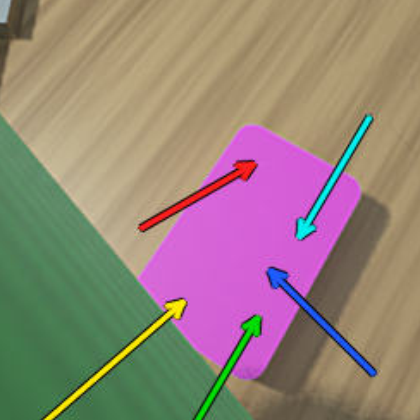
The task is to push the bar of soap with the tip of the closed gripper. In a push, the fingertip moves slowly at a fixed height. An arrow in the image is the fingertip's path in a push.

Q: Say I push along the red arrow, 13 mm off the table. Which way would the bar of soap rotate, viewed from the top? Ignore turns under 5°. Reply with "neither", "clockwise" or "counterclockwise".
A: clockwise
